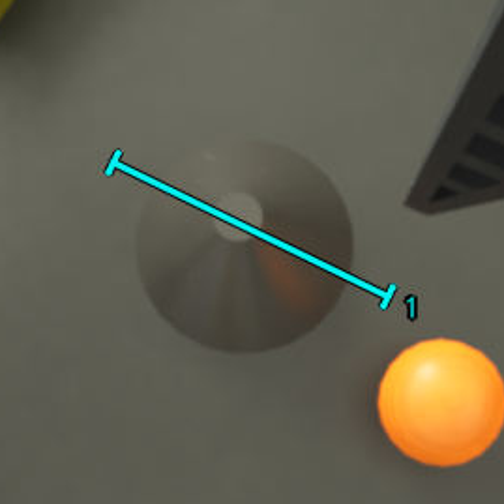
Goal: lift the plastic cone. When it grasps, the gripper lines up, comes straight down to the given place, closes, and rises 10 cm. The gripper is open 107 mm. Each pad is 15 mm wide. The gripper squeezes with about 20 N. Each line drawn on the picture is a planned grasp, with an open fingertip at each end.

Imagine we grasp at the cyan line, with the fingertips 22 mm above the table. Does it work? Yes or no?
No
